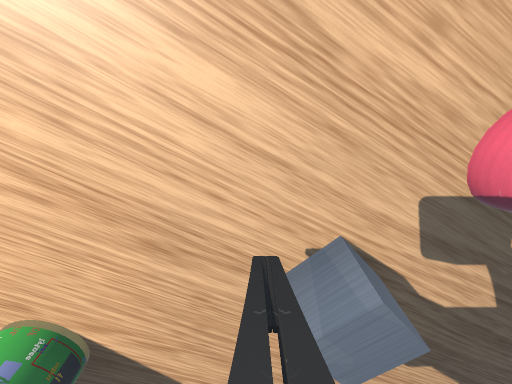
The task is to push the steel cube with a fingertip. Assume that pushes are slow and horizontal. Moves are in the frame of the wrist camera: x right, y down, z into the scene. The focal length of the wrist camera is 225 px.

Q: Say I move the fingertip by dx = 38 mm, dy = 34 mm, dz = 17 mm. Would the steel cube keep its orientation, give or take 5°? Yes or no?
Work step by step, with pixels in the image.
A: The push goes from (265, 258) to (335, 313).
In the image, it goes mostly right.
The center of mass is at (344, 308). Projected to the push's height, it's at (352, 325).
The push's line passes through the center of mass.
Pushing right, through the center of mass, slides it with almost no turn.
Answer: Yes
